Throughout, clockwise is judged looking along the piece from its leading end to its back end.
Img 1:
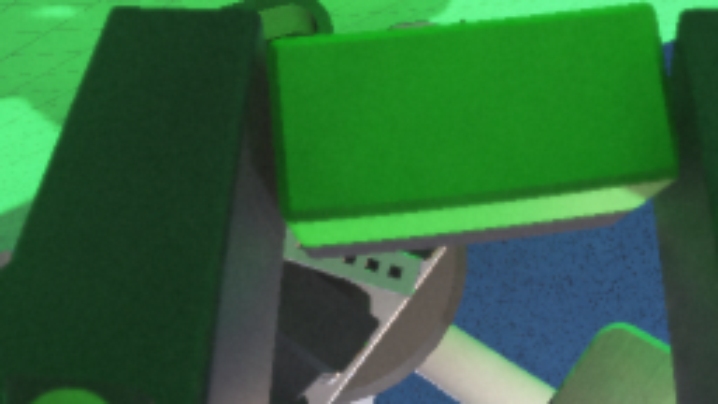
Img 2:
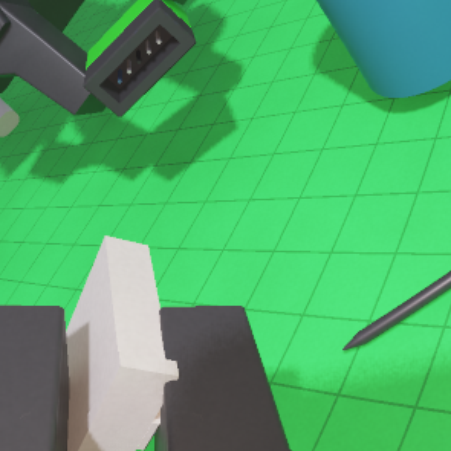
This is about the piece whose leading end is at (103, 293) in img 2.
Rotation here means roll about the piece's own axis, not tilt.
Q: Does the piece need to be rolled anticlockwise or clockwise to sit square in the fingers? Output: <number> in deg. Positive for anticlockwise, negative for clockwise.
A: -19

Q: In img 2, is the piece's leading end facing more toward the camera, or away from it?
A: away

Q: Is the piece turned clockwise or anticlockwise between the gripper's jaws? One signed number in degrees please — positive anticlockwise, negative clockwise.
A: 19

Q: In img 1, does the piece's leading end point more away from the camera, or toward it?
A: toward
